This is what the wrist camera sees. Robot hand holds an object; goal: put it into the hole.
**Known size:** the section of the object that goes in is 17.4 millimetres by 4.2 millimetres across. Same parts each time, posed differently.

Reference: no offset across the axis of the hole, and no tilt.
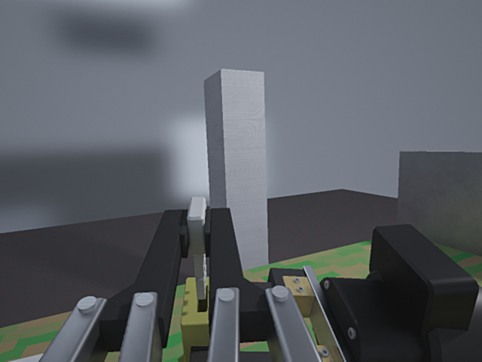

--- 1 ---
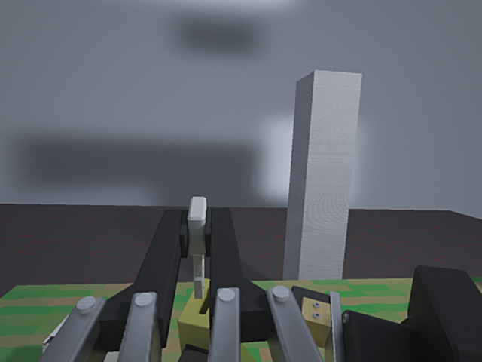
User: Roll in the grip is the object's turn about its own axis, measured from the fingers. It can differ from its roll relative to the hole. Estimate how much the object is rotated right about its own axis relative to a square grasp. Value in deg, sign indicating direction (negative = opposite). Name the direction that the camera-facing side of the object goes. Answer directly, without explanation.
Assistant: 0
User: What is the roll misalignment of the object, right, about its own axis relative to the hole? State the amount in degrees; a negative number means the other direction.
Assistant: +18
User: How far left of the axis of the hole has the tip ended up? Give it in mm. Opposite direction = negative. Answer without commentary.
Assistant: +3

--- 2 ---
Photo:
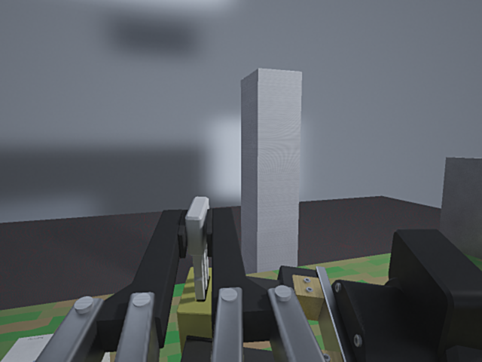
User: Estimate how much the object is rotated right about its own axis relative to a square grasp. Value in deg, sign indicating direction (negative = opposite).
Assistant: -7
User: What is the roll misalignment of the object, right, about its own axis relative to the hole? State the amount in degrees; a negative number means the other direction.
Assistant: 0
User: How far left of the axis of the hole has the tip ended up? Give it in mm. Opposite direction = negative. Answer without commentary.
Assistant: 0

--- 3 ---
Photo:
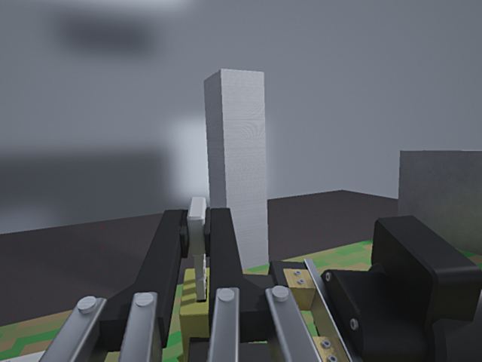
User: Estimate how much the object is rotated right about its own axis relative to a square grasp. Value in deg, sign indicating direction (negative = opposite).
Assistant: 0
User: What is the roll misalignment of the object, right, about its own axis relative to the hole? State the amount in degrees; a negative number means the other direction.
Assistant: 0
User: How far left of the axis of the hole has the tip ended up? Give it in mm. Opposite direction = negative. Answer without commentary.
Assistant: 0
